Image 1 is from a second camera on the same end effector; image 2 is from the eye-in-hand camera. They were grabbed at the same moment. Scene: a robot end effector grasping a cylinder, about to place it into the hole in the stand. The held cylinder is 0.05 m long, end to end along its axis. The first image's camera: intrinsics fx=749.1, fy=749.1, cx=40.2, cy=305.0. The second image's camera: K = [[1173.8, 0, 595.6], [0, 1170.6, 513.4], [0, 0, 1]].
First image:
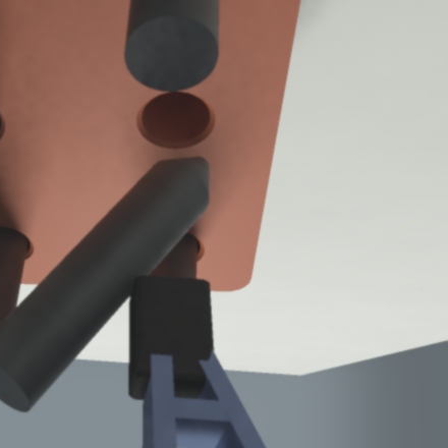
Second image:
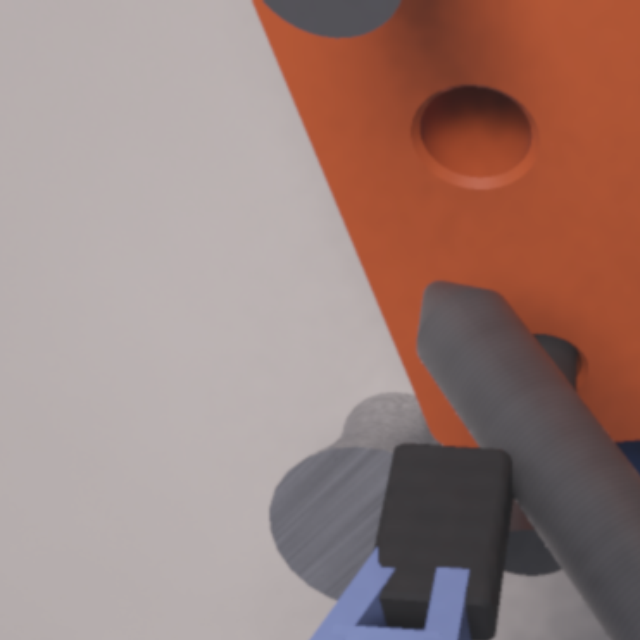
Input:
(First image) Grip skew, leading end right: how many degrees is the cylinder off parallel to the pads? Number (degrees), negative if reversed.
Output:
+35

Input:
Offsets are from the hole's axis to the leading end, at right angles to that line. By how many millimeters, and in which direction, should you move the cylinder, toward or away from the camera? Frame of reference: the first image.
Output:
6 mm away from the camera

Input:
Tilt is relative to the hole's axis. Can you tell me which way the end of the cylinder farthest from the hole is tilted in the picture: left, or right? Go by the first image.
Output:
Left

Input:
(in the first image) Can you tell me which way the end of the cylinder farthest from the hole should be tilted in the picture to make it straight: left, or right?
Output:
Right
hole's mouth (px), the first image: x=175, y=121
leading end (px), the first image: x=201, y=164
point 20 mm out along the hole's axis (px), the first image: x=170, y=207
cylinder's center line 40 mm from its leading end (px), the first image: x=45, y=333
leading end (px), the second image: x=435, y=291
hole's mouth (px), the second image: x=475, y=139
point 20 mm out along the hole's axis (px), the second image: x=463, y=271
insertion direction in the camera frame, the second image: [0.01, -0.84, 0.55]
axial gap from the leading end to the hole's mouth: 16 mm
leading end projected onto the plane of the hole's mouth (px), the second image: x=447, y=187
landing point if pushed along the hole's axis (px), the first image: x=203, y=94

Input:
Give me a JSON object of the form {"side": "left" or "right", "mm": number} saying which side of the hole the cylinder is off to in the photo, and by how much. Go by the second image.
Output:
{"side": "left", "mm": 3}
